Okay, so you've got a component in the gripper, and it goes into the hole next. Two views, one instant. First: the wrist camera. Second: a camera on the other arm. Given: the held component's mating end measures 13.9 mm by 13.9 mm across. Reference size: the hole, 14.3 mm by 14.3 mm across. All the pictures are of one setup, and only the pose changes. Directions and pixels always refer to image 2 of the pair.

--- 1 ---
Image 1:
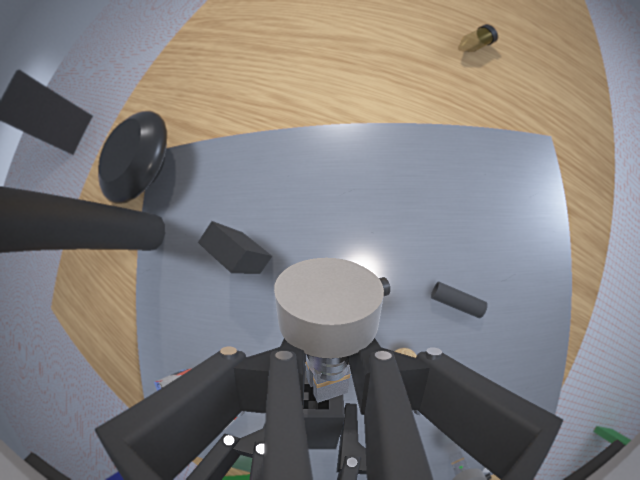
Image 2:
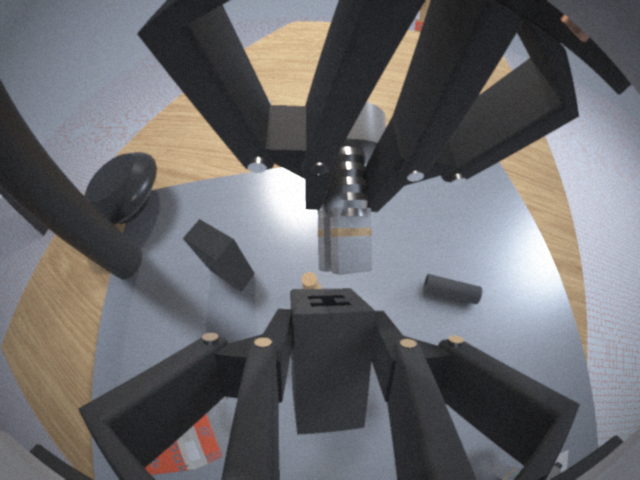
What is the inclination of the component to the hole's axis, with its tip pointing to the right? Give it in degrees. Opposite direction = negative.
3
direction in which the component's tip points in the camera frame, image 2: [0.02, 1.00, 0.01]
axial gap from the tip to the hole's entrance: 11 mm

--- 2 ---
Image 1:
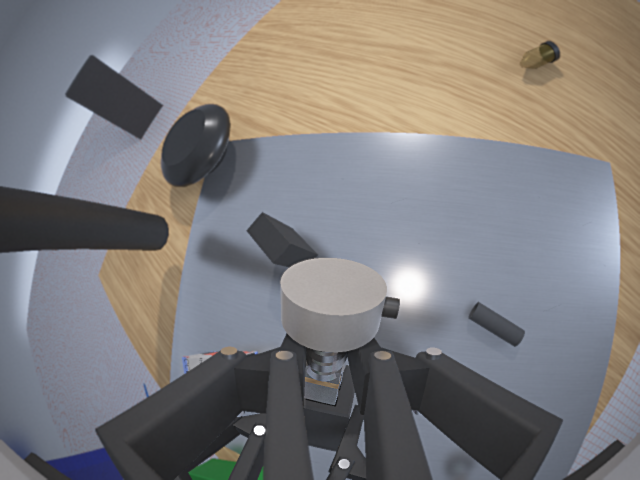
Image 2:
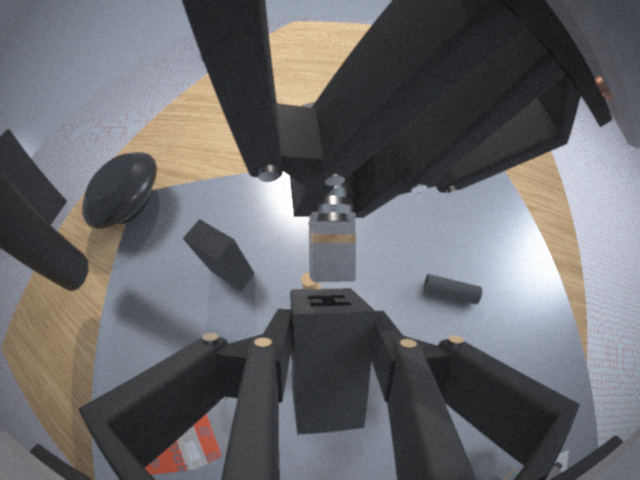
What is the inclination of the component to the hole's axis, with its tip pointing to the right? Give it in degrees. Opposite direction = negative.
2
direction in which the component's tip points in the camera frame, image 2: [0.01, 1.00, -0.05]
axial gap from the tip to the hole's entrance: 9 mm

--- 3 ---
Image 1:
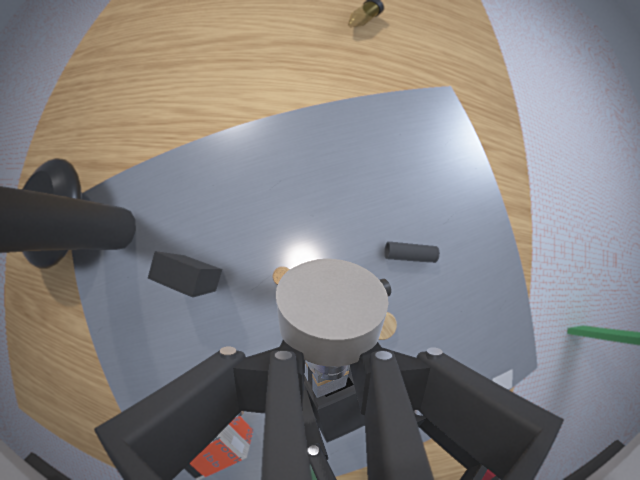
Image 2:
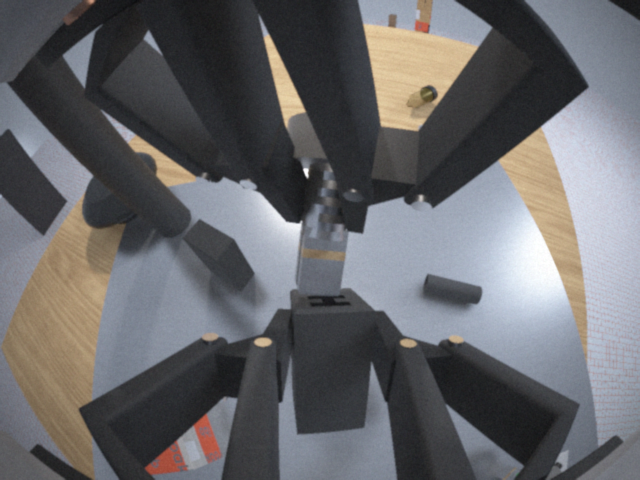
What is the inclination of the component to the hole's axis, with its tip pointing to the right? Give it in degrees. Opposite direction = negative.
-6
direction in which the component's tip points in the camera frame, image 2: [-0.13, 0.98, 0.12]
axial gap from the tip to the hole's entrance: 5 mm

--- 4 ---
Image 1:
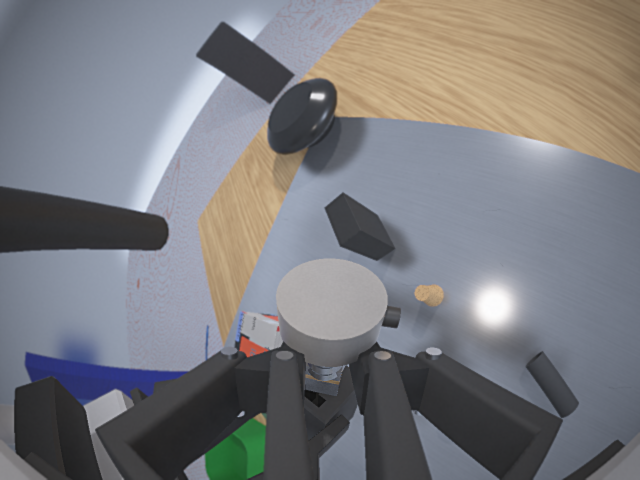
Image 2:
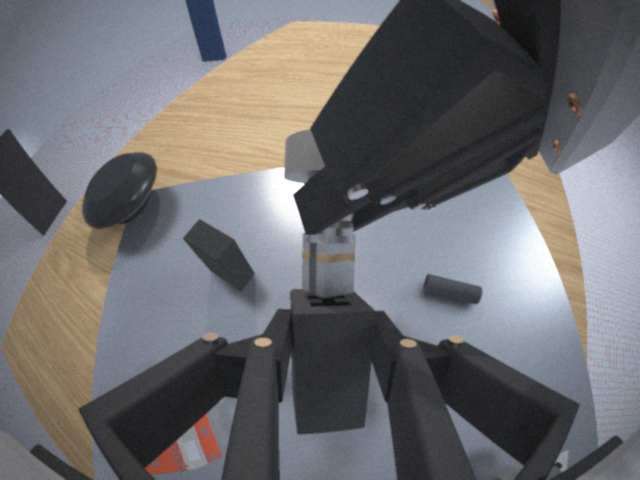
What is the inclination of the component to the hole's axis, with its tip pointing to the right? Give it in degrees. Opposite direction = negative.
0
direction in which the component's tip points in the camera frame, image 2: [-0.02, 1.00, 0.05]
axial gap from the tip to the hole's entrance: 2 mm
